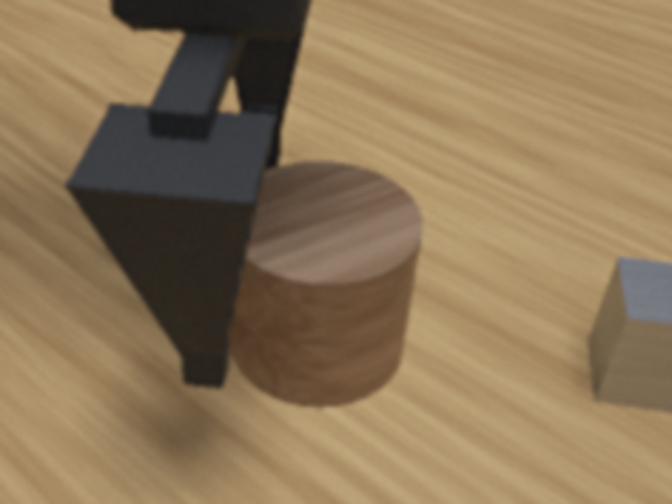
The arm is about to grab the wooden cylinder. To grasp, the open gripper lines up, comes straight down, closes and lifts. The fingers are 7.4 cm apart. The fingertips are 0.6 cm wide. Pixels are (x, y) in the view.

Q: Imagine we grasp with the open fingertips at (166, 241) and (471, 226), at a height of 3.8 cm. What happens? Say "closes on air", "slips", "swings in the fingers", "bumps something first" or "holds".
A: holds
